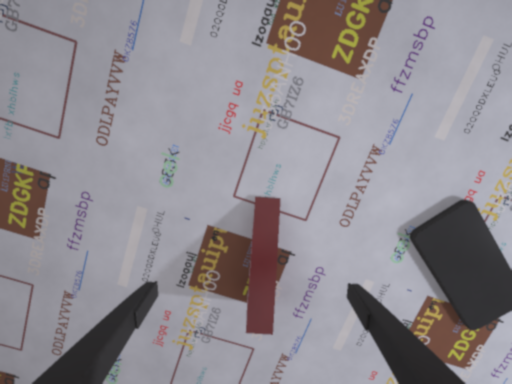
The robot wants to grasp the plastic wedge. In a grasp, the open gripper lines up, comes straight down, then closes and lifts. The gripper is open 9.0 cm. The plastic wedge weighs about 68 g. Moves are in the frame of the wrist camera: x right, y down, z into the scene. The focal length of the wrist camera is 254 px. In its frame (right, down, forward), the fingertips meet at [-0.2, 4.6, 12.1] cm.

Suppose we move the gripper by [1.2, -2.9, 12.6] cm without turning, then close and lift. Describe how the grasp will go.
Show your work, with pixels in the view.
Open fingertips: [220, 209] and [312, 210]
Their height above the table: 1.0 cm
Way in: clear.
Between the pads: nothing. They close 0.2 cm short of it.
Answer: The fingers miss it, and close on air.

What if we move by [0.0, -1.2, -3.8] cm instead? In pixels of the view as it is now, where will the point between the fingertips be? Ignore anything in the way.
[251, 297]

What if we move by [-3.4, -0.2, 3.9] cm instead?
[200, 261]

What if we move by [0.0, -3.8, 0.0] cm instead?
[252, 209]

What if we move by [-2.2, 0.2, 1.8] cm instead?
[213, 279]

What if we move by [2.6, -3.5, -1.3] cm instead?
[312, 218]

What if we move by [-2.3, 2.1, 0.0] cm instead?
[204, 333]

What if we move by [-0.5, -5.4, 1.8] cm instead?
[244, 178]

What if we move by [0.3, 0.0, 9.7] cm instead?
[257, 245]
